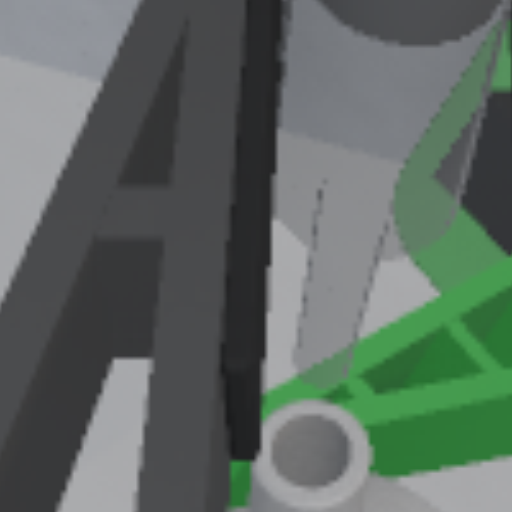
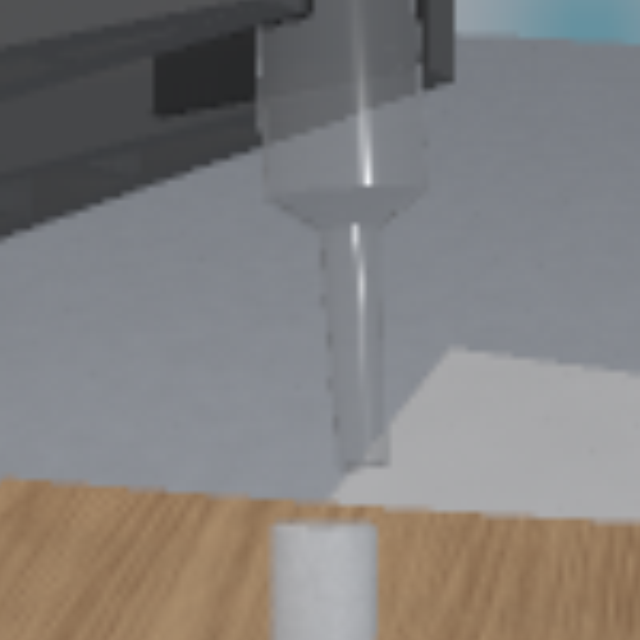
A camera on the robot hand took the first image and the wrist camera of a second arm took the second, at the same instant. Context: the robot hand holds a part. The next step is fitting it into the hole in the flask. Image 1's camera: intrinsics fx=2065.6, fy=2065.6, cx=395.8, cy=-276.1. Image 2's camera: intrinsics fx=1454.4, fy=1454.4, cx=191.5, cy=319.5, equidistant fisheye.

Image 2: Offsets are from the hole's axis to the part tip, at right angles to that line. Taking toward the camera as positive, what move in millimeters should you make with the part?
-3.0 mm
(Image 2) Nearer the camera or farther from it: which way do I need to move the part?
Farther from it.
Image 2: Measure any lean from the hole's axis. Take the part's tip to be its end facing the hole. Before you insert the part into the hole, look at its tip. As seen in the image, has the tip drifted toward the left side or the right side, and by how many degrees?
The right side, 3 degrees
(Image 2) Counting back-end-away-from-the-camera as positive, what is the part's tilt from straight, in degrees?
-4 degrees
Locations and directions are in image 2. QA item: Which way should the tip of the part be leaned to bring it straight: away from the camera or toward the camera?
The tip should be leaned 4° toward the camera.
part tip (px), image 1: (321, 363)
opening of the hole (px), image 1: (311, 450)
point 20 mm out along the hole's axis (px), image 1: (321, 301)
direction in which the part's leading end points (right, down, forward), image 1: [-0.14, 0.76, 0.64]
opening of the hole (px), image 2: (324, 523)
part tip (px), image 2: (361, 466)
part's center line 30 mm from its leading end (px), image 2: (342, 124)
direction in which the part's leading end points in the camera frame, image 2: [0.05, 1.00, -0.01]
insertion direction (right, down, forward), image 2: [0.00, 1.00, -0.07]
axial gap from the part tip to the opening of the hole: 5.2 mm
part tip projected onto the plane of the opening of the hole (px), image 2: (361, 525)
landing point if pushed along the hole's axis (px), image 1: (318, 400)
